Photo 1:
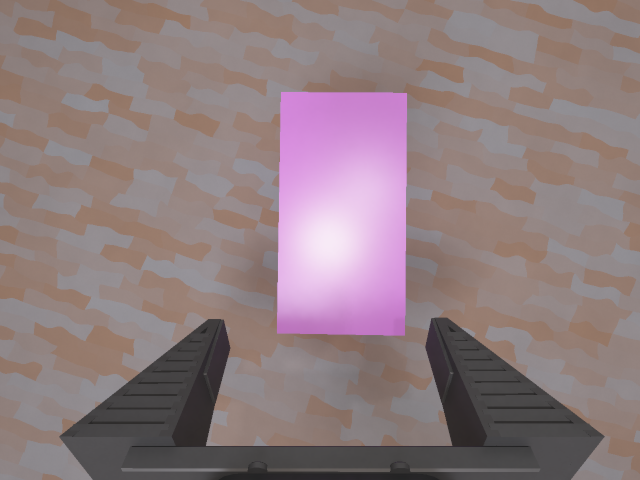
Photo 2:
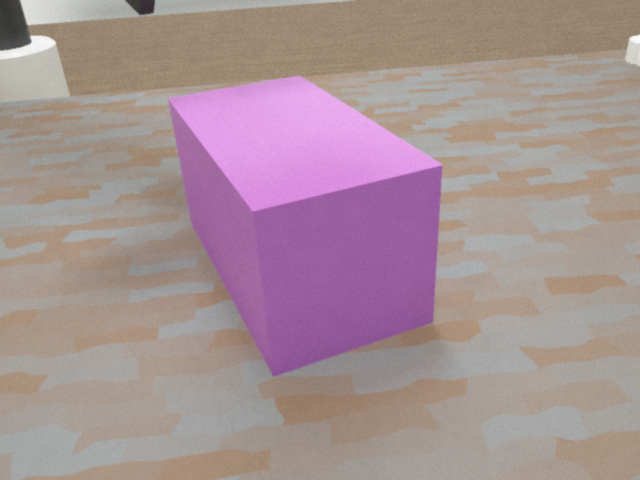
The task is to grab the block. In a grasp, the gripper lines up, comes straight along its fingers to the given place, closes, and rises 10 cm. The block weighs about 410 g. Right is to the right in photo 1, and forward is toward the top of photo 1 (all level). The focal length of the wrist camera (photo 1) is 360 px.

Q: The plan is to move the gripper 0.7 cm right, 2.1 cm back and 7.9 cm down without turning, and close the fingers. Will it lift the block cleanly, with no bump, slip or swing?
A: No

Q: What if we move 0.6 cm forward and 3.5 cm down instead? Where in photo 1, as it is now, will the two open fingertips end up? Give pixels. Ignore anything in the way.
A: (247, 303) and (406, 302)

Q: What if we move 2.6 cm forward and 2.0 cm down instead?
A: (240, 262) and (414, 261)
